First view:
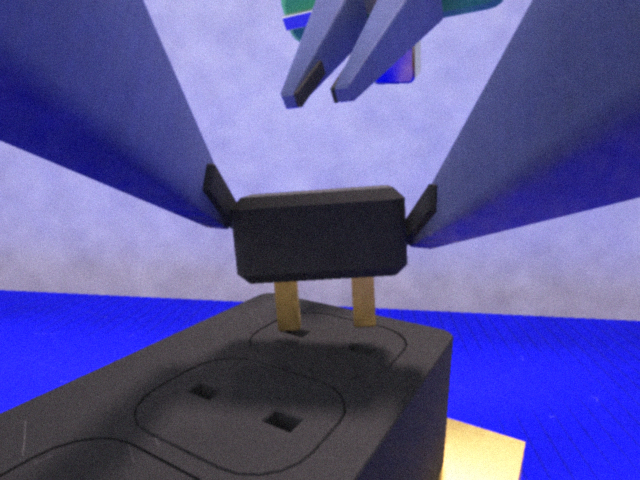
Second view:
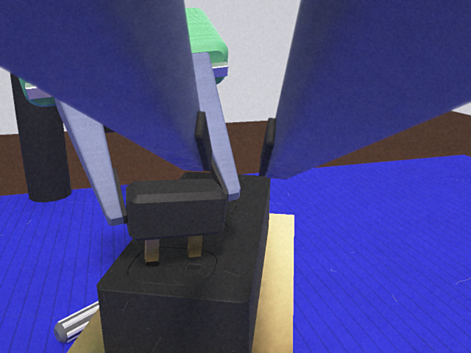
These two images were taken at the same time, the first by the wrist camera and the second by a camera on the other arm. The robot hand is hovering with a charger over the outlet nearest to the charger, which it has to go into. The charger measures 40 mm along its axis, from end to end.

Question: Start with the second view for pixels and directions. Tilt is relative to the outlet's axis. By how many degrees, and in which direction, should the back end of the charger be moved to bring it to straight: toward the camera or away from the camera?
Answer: 2°, away from the camera
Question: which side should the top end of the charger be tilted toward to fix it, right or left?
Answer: left
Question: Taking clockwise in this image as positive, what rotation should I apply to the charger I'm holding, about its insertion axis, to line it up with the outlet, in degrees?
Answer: +28°
